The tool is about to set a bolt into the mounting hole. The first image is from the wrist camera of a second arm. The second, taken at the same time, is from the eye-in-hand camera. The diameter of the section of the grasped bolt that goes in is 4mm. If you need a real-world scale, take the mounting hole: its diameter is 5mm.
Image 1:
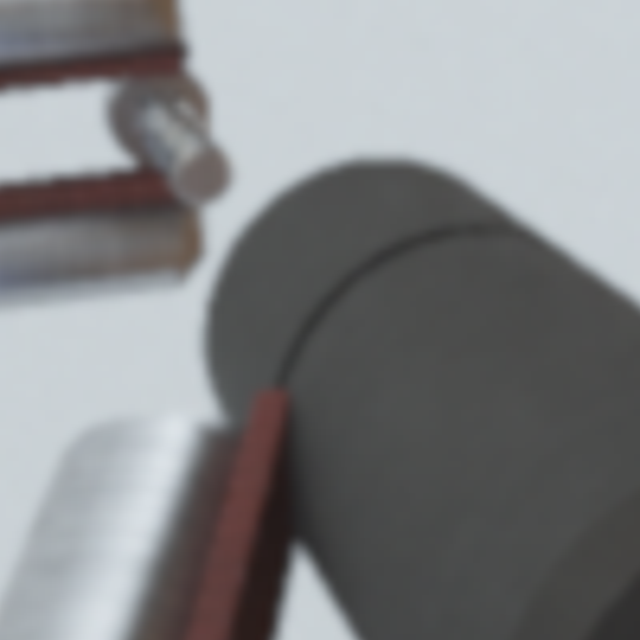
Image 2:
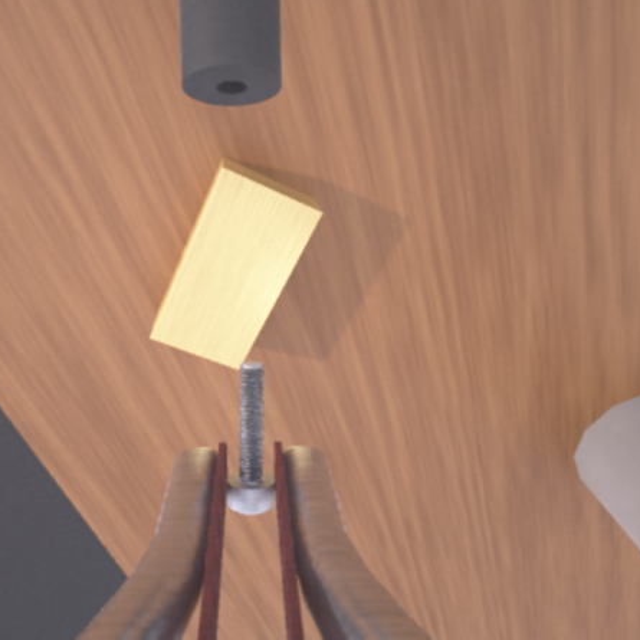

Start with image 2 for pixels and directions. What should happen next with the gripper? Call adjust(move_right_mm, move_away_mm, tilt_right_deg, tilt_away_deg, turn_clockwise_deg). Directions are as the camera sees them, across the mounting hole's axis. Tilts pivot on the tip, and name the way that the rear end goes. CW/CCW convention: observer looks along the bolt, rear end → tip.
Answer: adjust(-2.1, 0.1, 2, 0, 0)
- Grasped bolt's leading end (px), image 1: [205, 176]
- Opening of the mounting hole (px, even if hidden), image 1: [371, 324]
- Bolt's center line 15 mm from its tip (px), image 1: [168, 126]
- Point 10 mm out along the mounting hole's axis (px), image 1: [321, 269]
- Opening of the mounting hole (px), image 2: [232, 87]
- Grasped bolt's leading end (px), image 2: [252, 363]
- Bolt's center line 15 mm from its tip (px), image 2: [251, 457]
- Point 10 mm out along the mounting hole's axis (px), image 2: [233, 153]
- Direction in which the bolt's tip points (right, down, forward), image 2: [0.01, -1.00, -0.04]
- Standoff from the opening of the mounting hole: 43 mm
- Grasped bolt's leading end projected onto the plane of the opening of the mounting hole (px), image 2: [245, 87]
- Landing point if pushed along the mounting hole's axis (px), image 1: [374, 370]
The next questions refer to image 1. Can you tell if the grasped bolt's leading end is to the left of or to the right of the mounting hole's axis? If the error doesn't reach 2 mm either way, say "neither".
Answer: neither
